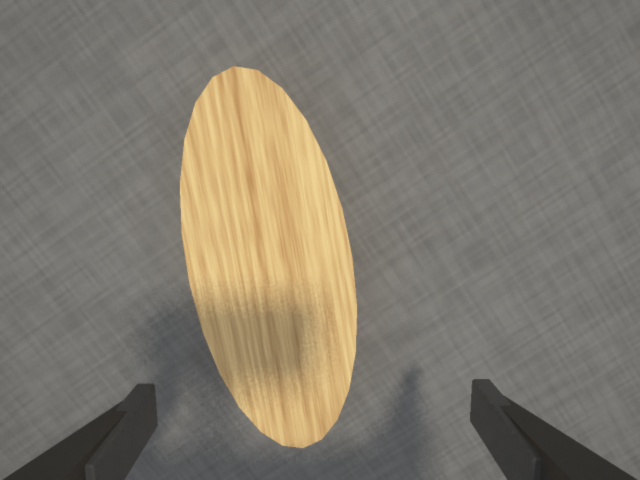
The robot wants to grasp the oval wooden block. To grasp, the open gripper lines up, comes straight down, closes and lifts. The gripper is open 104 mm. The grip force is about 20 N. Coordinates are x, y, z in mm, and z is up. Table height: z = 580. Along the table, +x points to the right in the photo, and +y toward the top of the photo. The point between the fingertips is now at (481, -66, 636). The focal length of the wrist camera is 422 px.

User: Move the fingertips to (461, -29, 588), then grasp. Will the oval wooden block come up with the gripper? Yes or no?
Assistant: Yes
